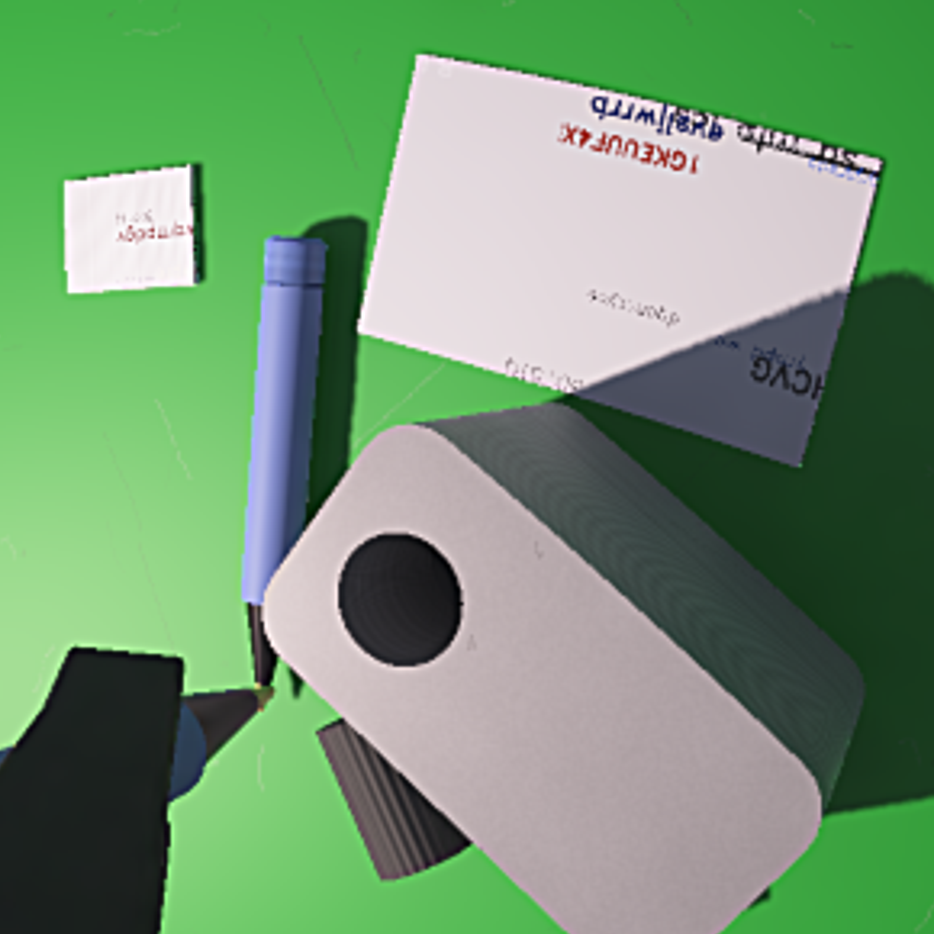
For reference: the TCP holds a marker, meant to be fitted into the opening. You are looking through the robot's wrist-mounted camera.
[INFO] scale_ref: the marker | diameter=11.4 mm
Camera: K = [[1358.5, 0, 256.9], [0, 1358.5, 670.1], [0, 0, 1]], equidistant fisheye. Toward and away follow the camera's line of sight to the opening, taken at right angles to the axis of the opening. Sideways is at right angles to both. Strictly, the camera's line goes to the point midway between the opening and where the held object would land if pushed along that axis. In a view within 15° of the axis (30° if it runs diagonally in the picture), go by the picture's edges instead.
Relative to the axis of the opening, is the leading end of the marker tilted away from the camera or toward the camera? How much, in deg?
0°

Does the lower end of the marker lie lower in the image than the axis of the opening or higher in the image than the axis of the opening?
lower
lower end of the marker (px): [271, 690]
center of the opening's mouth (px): [399, 600]
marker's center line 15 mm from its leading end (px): [202, 723]
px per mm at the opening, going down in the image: 7.2
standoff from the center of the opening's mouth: 38.1 mm
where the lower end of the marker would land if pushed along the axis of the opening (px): [404, 625]
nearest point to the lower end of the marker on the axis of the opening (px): [264, 659]
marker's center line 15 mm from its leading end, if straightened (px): [203, 724]
